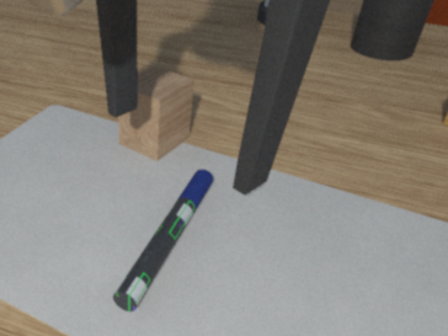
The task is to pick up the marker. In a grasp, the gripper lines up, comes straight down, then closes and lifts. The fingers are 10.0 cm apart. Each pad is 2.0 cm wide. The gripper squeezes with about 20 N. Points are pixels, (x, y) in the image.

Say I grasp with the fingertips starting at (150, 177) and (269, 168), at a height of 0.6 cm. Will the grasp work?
No
